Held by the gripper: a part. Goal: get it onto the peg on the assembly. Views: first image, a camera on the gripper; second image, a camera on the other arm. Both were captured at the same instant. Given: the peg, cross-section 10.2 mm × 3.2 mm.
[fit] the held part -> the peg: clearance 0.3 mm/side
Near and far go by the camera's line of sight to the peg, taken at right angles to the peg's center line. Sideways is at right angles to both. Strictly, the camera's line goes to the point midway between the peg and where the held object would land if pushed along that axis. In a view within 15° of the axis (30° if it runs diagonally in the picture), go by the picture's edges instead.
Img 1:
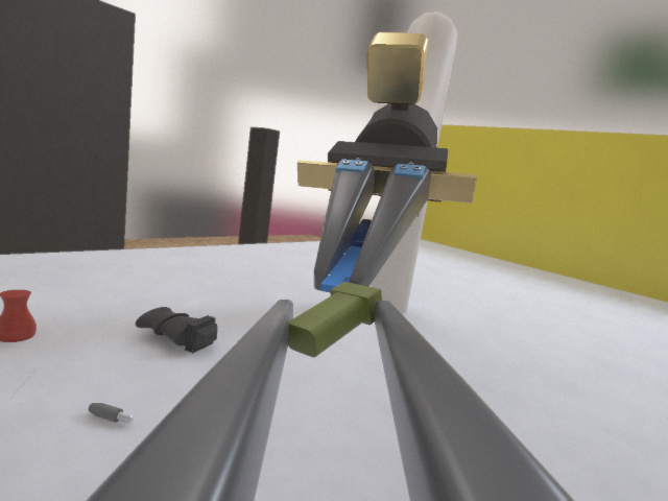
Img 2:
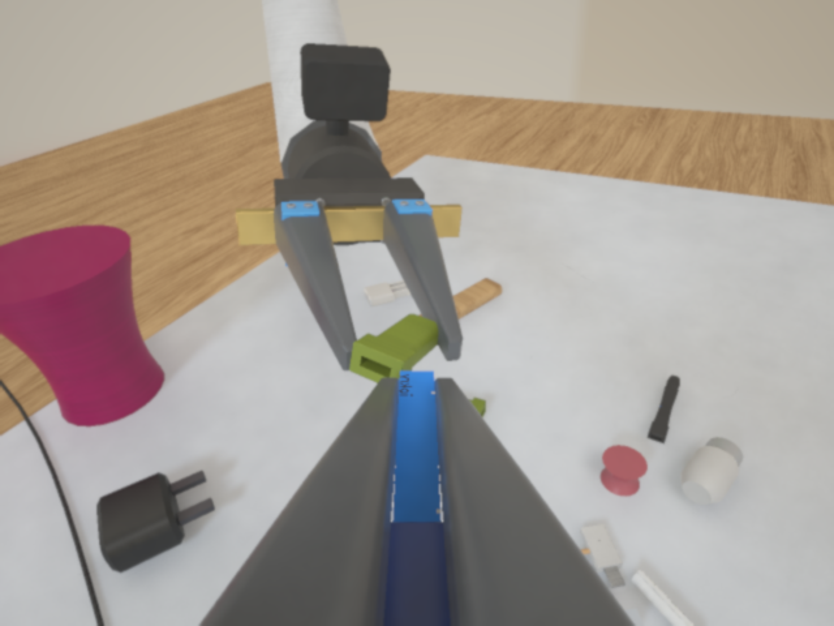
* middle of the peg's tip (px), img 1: (333, 289)
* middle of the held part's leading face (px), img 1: (363, 297)
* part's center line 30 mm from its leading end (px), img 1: (309, 333)
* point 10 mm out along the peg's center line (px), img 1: (326, 298)
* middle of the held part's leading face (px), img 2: (375, 366)
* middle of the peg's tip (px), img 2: (416, 375)
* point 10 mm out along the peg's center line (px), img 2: (416, 357)
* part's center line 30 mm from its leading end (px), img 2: (417, 334)
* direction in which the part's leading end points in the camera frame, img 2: [-0.43, 0.30, -0.85]
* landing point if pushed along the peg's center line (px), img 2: (374, 374)
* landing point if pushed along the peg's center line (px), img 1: (365, 293)
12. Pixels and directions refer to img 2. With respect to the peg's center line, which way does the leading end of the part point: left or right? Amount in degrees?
left, 26 degrees
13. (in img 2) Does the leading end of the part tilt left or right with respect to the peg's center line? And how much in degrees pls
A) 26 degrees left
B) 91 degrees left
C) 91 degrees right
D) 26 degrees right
A
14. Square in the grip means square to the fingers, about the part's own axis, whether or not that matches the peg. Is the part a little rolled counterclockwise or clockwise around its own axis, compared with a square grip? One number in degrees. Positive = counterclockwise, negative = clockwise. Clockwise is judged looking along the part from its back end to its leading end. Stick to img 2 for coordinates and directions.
10
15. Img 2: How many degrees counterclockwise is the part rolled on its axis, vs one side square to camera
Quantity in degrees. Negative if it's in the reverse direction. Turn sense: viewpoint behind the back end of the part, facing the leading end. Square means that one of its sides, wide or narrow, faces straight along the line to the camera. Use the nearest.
-35
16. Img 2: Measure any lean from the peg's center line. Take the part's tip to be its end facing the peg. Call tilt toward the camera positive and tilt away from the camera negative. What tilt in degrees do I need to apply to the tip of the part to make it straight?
-7°
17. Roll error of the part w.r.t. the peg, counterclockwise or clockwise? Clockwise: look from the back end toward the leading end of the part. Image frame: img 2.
counterclockwise
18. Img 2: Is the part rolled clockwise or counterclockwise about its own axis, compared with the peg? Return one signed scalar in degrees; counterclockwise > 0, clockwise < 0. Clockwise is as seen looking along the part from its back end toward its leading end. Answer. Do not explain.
10
